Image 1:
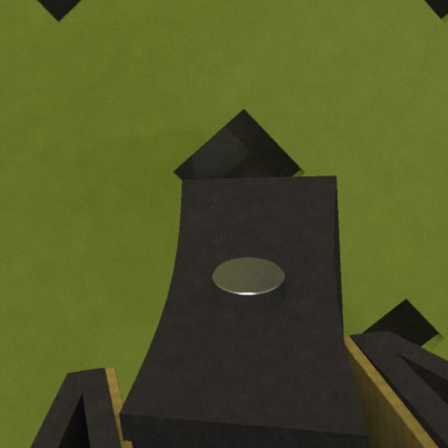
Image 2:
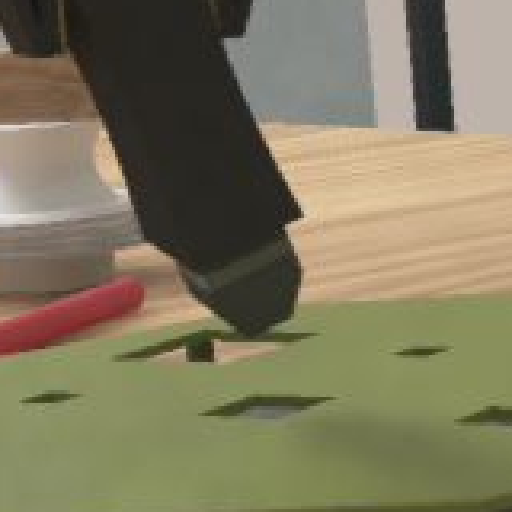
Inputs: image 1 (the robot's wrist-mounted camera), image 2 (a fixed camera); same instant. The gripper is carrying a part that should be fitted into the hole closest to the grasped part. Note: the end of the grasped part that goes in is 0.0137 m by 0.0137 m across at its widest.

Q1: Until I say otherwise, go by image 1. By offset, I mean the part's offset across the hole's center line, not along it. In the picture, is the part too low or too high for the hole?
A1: It's too low in the picture.
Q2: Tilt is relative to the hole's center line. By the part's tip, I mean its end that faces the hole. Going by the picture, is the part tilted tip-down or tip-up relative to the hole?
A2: tip-up
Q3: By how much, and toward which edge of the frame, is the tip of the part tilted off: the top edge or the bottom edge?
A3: 8° toward the top edge
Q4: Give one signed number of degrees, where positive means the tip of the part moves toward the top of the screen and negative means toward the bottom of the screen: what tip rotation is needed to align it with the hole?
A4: -8
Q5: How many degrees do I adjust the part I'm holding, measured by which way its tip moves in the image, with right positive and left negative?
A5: -17°
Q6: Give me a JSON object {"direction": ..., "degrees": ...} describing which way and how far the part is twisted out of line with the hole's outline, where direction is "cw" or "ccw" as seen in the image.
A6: {"direction": "cw", "degrees": 36}
